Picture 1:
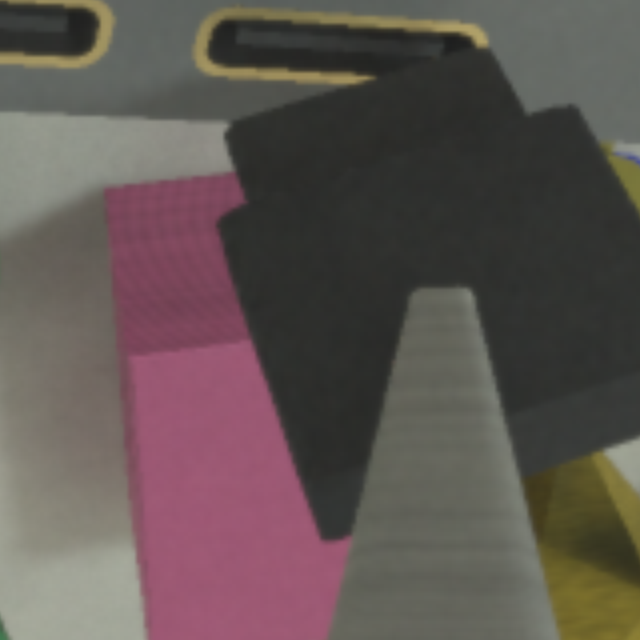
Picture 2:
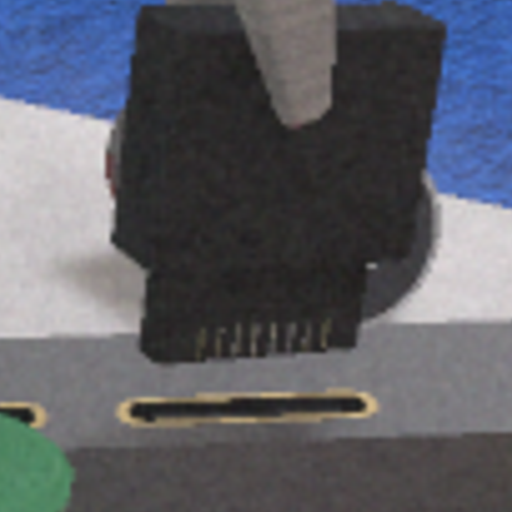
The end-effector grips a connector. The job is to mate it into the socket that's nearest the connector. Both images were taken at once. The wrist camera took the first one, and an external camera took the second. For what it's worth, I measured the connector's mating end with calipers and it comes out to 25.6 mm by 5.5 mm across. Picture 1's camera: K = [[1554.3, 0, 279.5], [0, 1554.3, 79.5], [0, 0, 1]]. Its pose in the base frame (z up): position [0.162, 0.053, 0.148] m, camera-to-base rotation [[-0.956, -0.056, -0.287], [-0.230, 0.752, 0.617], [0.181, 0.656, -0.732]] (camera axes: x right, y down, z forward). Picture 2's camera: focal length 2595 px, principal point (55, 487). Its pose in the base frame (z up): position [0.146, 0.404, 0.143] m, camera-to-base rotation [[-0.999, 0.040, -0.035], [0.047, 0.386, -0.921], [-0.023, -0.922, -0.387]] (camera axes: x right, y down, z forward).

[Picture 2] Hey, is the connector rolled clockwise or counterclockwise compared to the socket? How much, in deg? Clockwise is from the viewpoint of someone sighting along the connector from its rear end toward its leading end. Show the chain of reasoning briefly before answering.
Across its leading end, its midline runs from (143, 357) to (349, 340)
Matched to the socket, that would run from (131, 340) to (364, 357)
So it's rolled about 22° counterclockwise
=> Counterclockwise, 22°
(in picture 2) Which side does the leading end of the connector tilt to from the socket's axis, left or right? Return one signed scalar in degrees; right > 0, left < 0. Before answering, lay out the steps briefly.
Leading end at (248, 348)
20 mm back along its center line: (272, 174)
If it were straight, that would be at (249, 171)
The difference has a component of 23.0 px right
At about 9.51 px/mm, that's 23.0 / 9.51 = 2.4 mm
Its rear end leans asin(2.4 / 20) = 7° that way, so its leading end points left
=> -7
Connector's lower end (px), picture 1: (359, 100)
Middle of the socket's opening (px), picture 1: (343, 49)
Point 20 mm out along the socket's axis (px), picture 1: (393, 201)
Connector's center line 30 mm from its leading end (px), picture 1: (482, 369)
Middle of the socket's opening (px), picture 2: (247, 408)
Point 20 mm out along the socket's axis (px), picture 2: (248, 234)
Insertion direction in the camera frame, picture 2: [0.02, 0.92, 0.39]
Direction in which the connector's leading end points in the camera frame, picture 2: [-0.10, 0.90, 0.42]
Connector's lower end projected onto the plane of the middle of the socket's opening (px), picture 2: (248, 408)
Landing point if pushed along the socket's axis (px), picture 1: (343, 50)
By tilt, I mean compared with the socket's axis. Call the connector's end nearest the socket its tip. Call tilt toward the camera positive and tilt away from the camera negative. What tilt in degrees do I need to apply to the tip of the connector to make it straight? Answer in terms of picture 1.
-5°
